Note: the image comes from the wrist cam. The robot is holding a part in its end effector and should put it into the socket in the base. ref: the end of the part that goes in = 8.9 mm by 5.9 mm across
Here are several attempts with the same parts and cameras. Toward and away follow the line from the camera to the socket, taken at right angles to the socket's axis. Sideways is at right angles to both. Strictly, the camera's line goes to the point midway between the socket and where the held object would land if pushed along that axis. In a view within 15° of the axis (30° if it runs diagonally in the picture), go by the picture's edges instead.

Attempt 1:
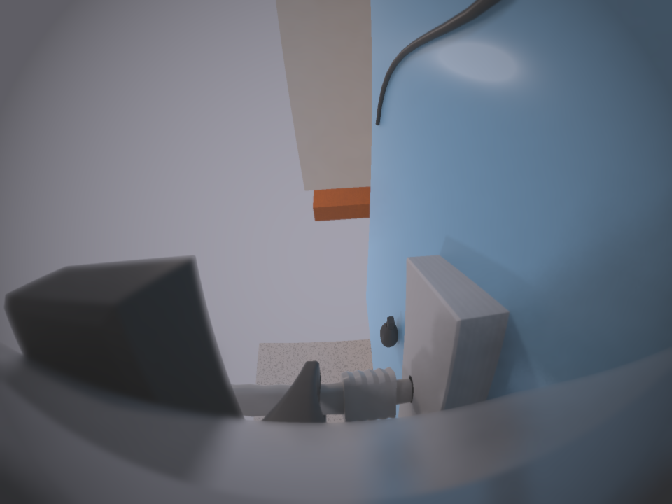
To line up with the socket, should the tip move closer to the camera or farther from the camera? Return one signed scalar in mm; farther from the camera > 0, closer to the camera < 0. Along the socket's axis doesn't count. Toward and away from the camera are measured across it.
0.2
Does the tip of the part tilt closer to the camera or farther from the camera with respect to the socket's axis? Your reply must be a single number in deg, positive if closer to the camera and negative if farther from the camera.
-8
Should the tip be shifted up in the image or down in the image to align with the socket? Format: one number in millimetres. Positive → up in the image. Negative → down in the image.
0.2
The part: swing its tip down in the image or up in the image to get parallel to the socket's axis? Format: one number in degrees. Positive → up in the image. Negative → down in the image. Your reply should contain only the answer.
-2
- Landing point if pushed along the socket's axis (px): [410, 390]

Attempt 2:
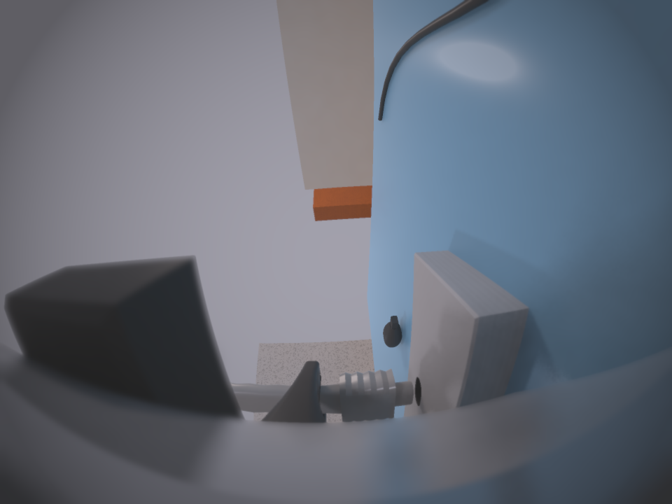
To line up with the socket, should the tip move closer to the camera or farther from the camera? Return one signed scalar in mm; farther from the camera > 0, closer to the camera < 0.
0.0
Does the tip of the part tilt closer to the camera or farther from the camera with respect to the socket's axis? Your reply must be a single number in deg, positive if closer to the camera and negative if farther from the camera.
0
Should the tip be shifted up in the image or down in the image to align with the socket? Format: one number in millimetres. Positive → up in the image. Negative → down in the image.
0.0
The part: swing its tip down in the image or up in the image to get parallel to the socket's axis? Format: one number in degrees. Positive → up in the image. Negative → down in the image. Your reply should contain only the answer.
0
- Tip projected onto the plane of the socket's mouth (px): [417, 391]

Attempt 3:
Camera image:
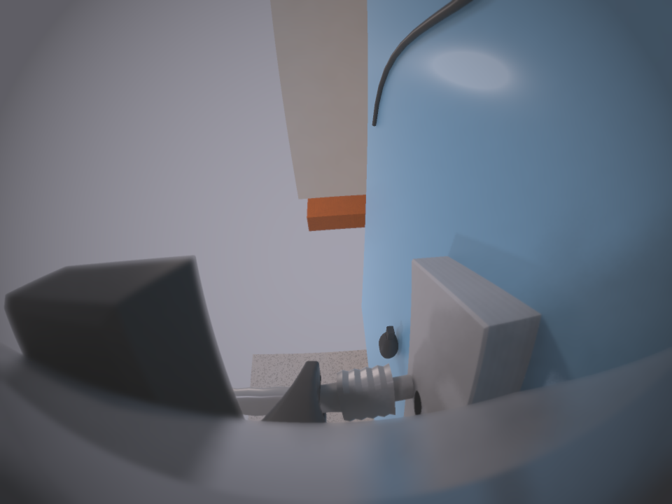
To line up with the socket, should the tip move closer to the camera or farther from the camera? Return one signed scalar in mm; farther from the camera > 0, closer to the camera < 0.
-2.4
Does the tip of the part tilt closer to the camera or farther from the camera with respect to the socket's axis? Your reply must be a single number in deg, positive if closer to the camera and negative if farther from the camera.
5
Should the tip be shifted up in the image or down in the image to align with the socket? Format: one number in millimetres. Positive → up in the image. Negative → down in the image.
-6.6
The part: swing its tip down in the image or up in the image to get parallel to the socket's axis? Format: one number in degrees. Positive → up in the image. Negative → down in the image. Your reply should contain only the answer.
-3
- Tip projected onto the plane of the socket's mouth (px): [413, 386]

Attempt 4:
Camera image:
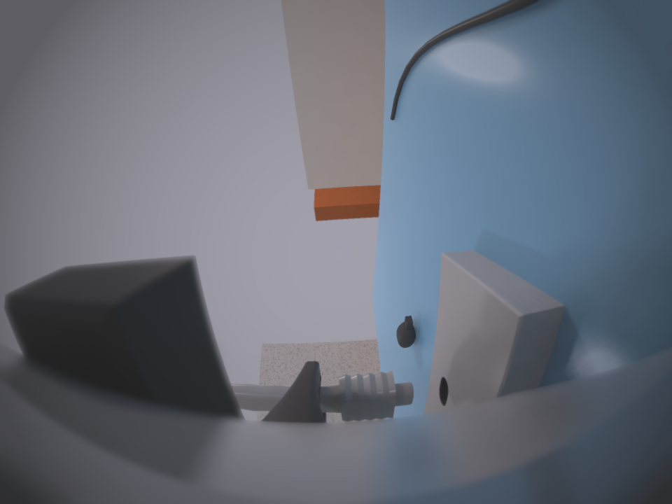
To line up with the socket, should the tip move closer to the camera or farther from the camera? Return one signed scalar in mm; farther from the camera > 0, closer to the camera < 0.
-0.9
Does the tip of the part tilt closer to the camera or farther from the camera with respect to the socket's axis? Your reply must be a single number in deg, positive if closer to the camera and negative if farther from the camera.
0
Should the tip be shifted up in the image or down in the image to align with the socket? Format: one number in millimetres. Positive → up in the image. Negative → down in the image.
-1.1
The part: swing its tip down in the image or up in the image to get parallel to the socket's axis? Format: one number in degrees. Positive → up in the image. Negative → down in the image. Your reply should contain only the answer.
0
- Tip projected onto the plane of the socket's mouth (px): [442, 388]

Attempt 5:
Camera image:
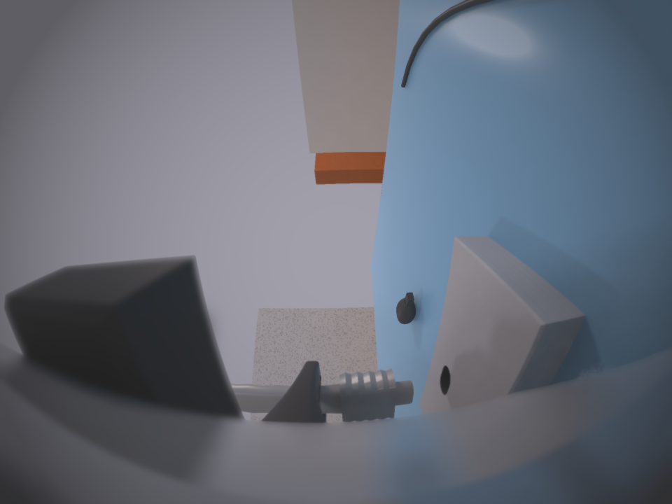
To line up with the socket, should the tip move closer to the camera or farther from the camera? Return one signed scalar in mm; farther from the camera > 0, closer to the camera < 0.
-4.5
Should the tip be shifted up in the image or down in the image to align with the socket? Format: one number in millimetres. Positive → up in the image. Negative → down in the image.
2.4
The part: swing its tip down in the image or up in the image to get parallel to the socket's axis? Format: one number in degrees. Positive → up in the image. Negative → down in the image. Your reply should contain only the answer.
-3
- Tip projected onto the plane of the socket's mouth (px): [441, 388]

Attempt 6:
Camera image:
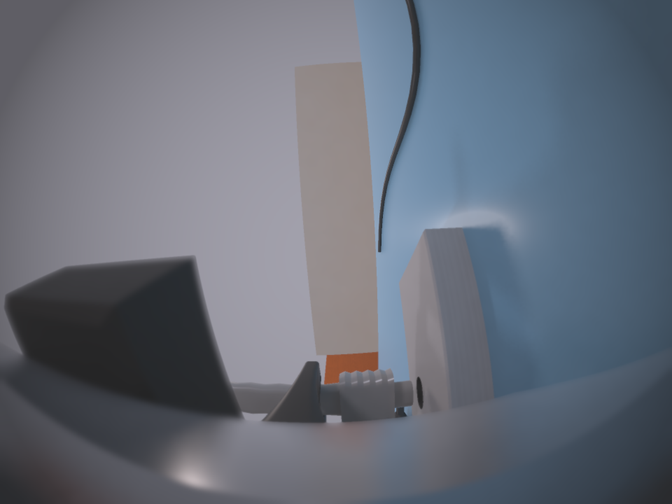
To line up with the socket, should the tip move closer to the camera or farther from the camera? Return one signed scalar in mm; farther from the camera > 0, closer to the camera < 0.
-2.4
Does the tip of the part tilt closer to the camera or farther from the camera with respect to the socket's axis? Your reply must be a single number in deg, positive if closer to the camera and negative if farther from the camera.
1
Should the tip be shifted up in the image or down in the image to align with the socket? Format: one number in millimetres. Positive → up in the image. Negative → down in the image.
-0.3
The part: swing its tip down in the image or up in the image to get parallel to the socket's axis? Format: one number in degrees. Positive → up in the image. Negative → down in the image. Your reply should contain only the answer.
0
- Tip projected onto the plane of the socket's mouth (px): [417, 392]

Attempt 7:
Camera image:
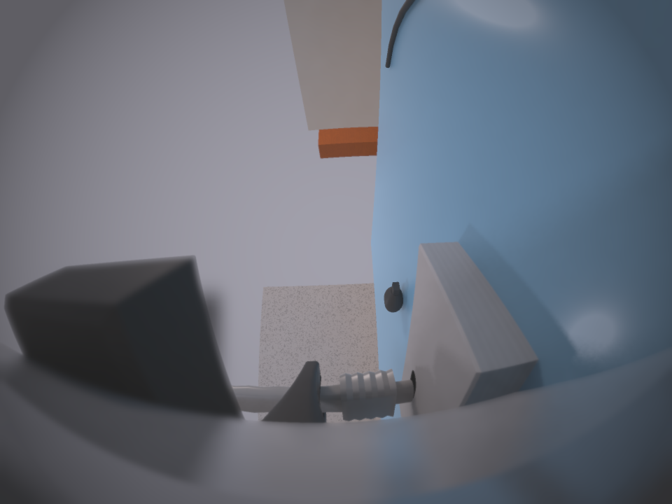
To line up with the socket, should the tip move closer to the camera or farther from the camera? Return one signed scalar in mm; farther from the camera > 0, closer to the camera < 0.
-1.9
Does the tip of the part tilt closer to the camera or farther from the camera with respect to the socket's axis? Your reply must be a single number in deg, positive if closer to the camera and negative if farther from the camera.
-2
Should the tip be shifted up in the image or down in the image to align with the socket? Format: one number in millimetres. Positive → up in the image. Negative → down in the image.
2.1
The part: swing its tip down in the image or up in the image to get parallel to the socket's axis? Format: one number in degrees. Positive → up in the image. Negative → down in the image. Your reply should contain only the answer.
-3
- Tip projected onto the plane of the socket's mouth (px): [412, 390]

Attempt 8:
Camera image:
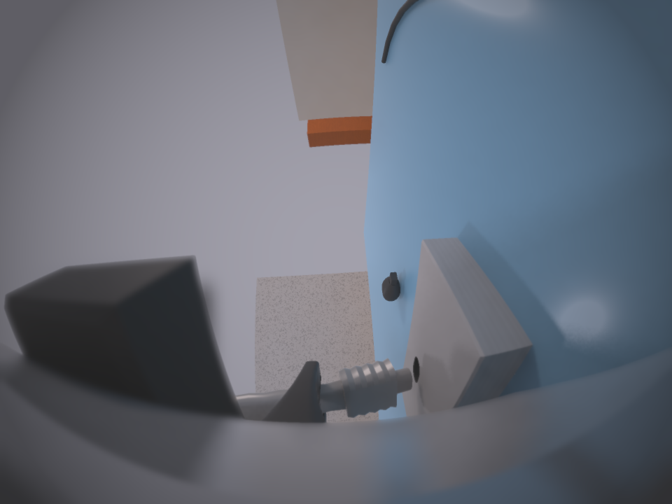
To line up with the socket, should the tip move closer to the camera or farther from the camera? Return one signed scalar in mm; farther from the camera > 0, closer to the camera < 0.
1.6
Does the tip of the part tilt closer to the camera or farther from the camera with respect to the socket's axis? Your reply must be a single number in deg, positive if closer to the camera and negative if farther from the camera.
-6
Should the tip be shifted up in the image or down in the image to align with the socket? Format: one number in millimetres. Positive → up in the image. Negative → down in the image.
2.7
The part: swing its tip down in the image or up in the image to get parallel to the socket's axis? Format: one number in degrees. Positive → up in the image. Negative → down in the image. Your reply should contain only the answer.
-9
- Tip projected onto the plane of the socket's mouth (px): [418, 377]
